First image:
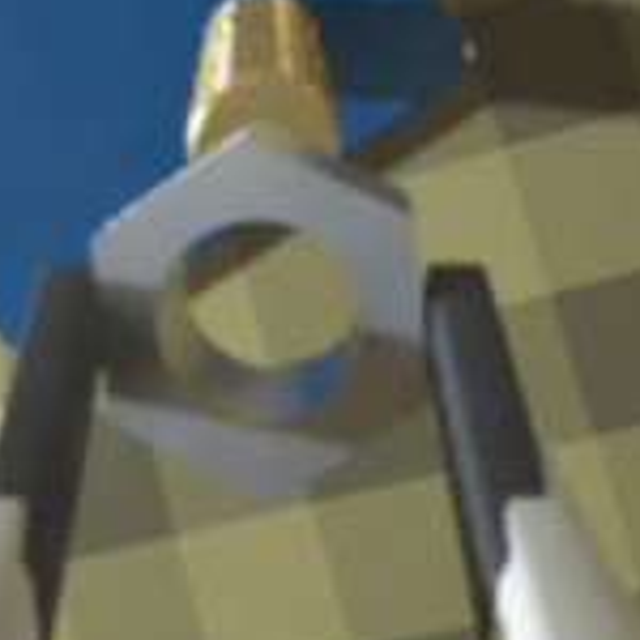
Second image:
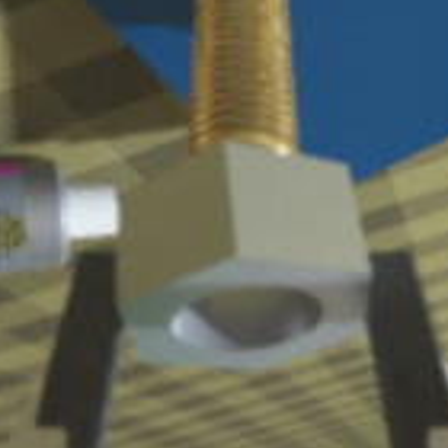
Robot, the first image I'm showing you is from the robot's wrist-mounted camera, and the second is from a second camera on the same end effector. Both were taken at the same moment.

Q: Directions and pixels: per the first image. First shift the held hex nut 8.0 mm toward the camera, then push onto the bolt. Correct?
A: No. Swing the held hex nut's tail end 5° right and 12° away from the camera, pivoting on its leading end. Then make that move, and slide it straight on.

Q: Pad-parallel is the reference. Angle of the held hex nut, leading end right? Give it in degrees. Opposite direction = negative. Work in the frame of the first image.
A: 6
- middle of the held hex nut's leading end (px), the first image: (272, 279)
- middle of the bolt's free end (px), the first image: (264, 148)
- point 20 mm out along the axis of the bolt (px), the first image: (266, 226)
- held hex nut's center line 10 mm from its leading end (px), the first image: (262, 309)
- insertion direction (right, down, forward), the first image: [0.00, -0.27, 0.96]
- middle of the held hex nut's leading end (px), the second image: (237, 212)
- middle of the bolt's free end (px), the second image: (242, 179)
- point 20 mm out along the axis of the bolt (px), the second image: (242, 299)
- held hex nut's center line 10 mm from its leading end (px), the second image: (246, 290)
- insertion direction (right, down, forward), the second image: [0.00, -0.65, 0.76]
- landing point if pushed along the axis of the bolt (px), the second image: (237, 135)
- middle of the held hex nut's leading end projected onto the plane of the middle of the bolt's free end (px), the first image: (270, 222)
